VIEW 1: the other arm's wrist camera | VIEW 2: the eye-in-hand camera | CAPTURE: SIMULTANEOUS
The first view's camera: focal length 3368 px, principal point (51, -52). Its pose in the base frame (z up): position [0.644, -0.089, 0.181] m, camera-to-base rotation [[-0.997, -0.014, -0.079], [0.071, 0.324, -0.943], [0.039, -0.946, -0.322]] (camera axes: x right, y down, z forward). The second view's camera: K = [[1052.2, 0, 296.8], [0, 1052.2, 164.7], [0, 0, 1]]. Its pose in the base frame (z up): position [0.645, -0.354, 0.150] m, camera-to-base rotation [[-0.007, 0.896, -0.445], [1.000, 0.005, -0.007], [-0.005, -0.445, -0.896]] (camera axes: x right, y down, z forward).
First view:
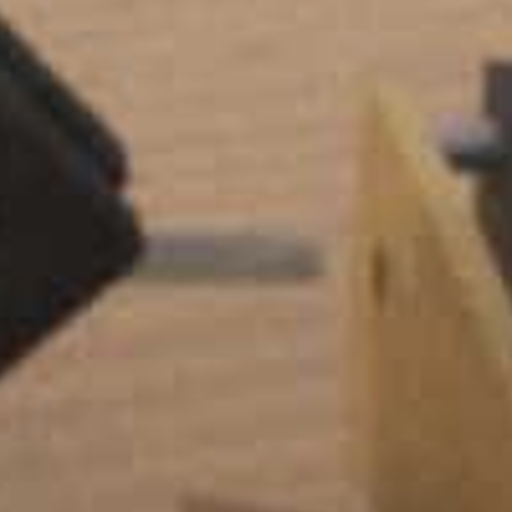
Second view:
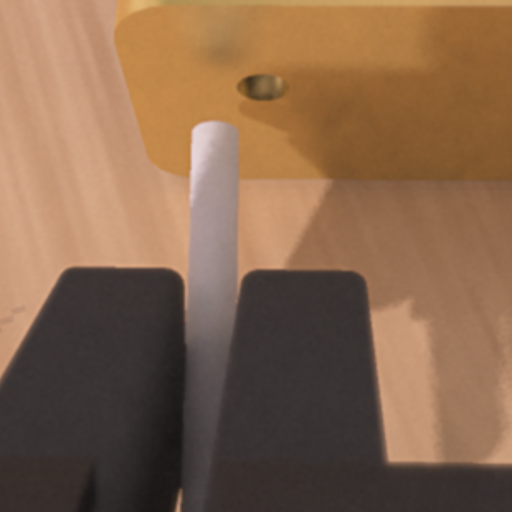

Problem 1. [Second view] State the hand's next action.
Move the grasped workpiece 4.5 mm right and 1.0 mm toward the camera. Then push it straight in.

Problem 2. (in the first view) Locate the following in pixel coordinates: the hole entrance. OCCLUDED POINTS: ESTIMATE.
(379, 273)

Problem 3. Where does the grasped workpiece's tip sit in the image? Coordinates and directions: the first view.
(317, 259)

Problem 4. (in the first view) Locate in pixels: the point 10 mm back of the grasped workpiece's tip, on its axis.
(207, 258)

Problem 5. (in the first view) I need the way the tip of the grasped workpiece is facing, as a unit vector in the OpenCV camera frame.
[0.99, 0.02, 0.11]

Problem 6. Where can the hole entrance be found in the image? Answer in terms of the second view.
(262, 87)

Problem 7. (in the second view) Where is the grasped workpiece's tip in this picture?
(215, 132)

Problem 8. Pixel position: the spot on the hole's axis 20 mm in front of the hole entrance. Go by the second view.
(258, 275)

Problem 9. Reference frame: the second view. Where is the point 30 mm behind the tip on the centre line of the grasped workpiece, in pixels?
(209, 437)

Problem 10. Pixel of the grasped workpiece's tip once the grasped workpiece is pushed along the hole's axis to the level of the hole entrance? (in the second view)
(217, 91)

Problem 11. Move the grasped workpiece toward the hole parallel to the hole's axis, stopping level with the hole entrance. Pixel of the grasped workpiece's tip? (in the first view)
(370, 259)
